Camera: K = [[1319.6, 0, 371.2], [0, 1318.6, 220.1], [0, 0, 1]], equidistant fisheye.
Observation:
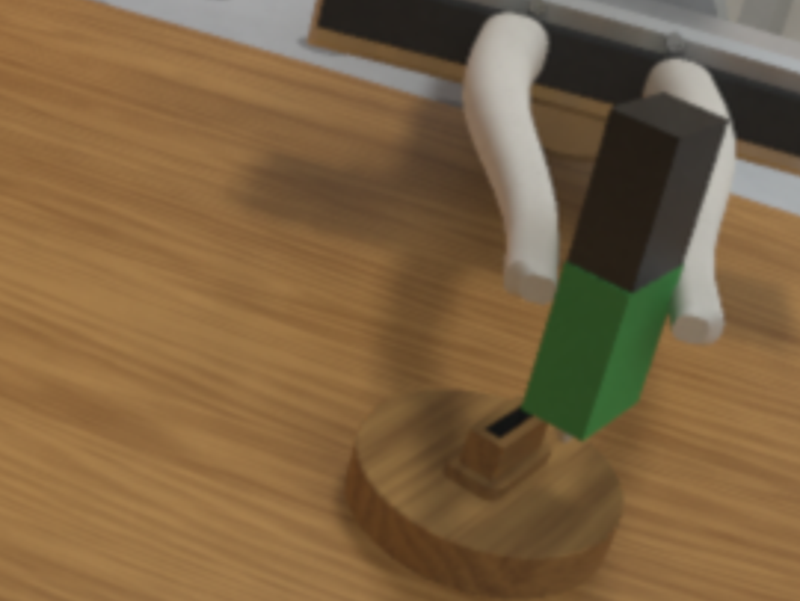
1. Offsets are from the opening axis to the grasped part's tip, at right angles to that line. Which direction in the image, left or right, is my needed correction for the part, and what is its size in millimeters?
Left, 9.9 mm

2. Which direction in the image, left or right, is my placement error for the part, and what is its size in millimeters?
Right, 9.9 mm

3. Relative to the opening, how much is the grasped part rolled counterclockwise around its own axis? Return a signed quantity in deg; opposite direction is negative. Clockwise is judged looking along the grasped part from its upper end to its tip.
-2

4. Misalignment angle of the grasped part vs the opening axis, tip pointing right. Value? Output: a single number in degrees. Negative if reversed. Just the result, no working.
+1

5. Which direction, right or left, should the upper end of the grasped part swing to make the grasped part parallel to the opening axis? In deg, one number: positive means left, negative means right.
-1

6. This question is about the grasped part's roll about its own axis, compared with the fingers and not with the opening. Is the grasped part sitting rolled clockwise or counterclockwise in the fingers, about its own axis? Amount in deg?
31 degrees clockwise

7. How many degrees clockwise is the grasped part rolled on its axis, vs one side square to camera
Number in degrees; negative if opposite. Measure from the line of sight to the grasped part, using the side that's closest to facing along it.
+21

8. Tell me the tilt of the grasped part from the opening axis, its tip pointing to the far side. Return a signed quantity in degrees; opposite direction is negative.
-1

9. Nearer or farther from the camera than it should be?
nearer

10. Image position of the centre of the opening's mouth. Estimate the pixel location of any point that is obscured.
x=511, y=420

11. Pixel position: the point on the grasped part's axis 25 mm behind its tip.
x=614, y=300

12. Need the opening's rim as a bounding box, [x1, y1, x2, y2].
[483, 403, 539, 439]

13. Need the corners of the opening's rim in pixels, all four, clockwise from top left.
x=483, y=429, x=522, y=403, x=539, y=412, x=500, y=439

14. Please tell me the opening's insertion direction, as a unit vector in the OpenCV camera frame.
[-0.22, 0.88, 0.42]

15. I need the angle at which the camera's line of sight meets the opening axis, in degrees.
59

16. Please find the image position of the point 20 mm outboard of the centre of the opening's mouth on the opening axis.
x=546, y=317

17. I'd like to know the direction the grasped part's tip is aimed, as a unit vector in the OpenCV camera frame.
[-0.20, 0.89, 0.40]

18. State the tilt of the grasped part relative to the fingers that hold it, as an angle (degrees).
89

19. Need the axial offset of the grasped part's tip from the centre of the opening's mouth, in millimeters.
2.9

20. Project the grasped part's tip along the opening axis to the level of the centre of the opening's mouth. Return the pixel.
x=565, y=449

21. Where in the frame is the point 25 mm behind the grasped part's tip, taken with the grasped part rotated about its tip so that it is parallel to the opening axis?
x=618, y=302
